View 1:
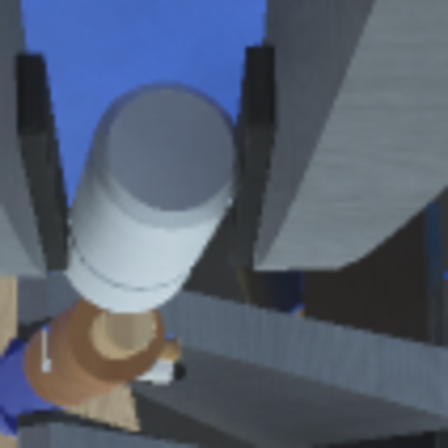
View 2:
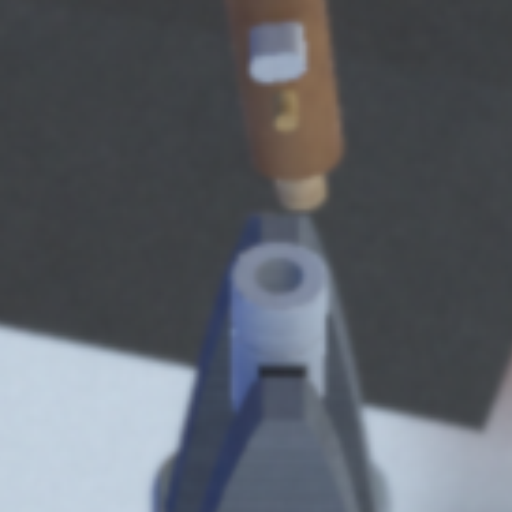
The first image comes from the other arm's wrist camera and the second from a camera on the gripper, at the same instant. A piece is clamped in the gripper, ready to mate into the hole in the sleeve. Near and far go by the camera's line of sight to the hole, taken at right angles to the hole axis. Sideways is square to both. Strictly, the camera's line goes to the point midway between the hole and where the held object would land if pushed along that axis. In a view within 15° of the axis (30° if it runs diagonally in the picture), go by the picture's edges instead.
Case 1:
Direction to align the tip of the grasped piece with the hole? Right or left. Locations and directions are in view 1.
left

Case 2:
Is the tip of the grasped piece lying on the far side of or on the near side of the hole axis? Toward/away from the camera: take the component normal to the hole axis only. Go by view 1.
near side

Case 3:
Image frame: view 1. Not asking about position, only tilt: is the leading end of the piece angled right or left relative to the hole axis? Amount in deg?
8° right

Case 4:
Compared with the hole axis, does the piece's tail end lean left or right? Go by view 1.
left

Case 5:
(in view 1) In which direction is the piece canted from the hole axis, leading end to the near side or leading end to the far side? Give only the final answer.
near side

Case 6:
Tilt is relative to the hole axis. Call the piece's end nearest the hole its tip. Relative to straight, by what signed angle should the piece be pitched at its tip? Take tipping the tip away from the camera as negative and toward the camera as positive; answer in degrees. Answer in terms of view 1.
-4°
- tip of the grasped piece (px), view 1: [130, 325]
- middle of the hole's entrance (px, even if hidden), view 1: [125, 250]
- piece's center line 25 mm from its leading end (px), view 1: [78, 355]
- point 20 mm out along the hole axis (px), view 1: [96, 312]
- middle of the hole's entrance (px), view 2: [279, 275]
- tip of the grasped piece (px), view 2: [302, 195]
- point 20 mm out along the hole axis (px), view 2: [281, 151]
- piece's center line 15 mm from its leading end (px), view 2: [286, 85]
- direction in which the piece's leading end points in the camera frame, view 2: [0.17, 0.82, 0.55]
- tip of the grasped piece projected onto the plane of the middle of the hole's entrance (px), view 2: [299, 292]
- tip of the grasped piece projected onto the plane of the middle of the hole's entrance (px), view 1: [156, 277]

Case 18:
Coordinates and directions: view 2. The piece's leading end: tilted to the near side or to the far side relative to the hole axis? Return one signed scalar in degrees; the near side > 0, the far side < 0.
+5

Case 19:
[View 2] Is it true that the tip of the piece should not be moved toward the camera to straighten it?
Yes

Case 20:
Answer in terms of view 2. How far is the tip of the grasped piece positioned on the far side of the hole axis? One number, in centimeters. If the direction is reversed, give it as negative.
-0.26

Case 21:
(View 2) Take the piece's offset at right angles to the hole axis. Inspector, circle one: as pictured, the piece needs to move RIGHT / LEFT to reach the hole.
Left

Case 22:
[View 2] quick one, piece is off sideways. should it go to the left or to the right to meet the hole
to the left
